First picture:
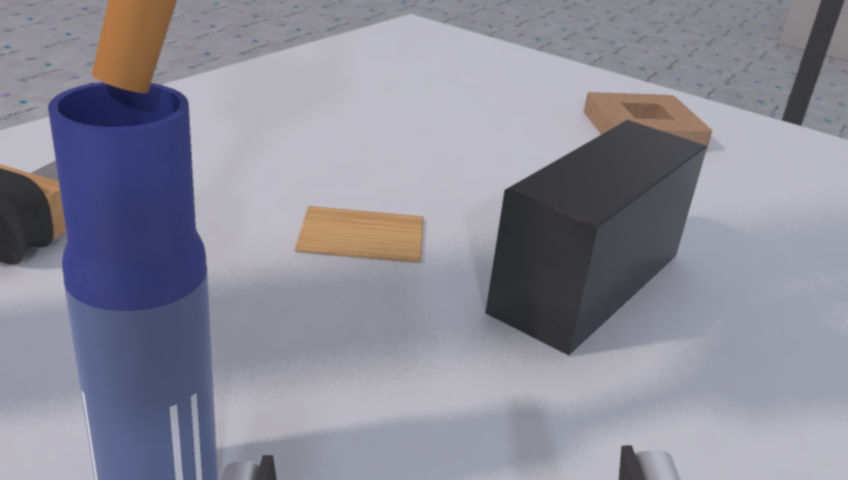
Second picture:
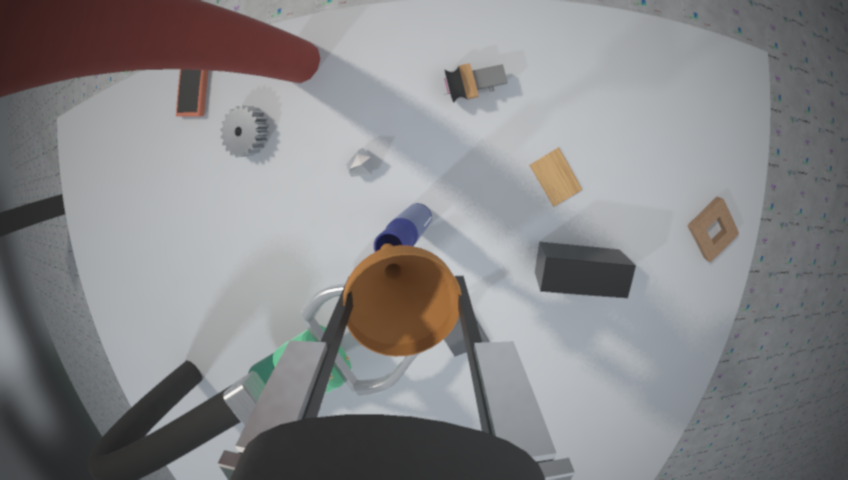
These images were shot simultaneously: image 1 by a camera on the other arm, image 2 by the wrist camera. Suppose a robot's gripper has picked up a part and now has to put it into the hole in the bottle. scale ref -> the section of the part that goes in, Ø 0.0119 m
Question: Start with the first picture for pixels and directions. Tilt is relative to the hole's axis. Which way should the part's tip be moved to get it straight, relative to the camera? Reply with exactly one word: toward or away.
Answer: away
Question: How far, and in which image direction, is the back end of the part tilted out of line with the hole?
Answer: 19.5° to the right
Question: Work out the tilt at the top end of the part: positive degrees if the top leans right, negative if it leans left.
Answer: +19.5°
